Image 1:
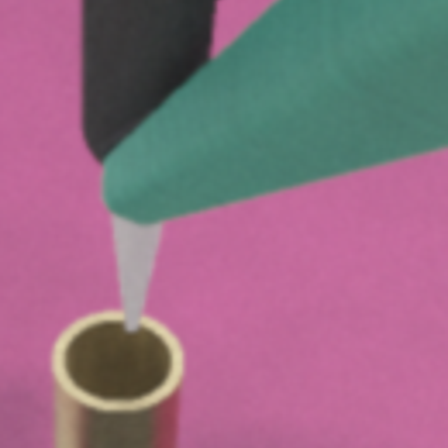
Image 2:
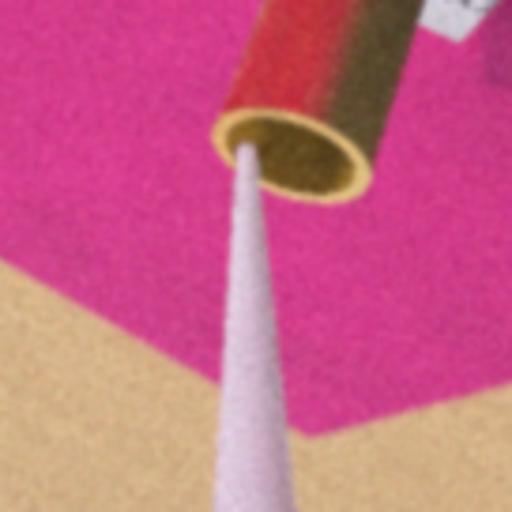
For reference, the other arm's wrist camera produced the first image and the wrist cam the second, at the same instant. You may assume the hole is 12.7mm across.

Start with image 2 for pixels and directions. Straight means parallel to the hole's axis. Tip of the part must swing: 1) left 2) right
2

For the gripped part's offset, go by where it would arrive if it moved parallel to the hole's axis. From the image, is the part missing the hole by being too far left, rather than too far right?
Yes

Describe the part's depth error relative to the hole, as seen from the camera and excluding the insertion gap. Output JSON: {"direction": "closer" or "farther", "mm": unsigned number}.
{"direction": "closer", "mm": 1.5}

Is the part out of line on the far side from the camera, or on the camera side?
On the camera side, 1.5 mm.

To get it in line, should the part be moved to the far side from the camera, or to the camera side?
To the far side from the camera, 1.5 mm.
